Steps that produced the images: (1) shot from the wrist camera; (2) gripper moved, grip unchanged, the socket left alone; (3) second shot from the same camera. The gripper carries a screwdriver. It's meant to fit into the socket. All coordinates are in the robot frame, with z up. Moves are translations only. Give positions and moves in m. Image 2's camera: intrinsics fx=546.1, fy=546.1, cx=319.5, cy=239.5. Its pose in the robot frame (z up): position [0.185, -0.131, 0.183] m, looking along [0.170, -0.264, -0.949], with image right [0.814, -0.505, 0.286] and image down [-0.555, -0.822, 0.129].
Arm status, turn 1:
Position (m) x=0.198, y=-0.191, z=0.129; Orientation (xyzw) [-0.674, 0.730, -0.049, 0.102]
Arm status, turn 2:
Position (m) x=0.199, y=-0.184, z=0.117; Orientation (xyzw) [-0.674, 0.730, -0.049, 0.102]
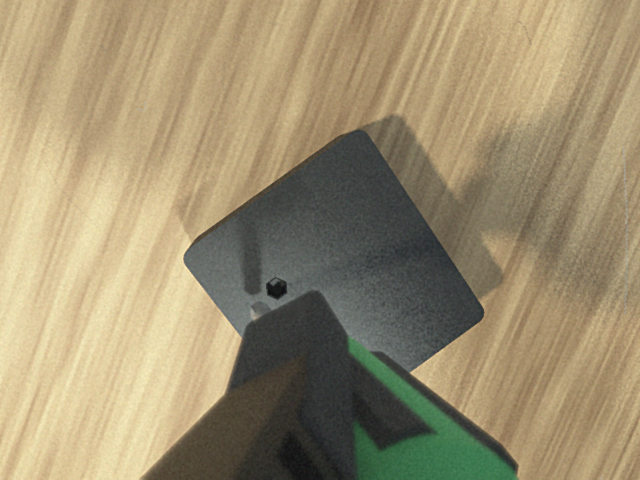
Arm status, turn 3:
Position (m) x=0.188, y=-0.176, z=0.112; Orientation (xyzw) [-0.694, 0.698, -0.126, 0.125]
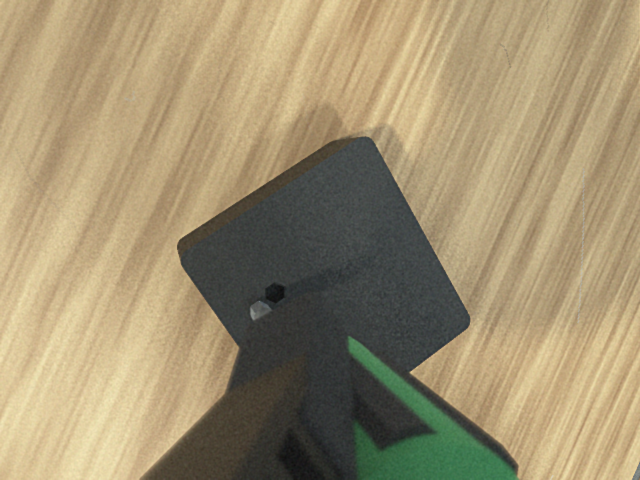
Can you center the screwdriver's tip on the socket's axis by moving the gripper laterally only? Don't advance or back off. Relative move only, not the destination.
x=0.007, y=0.000, z=0.000
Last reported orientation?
[-0.694, 0.698, -0.126, 0.125]
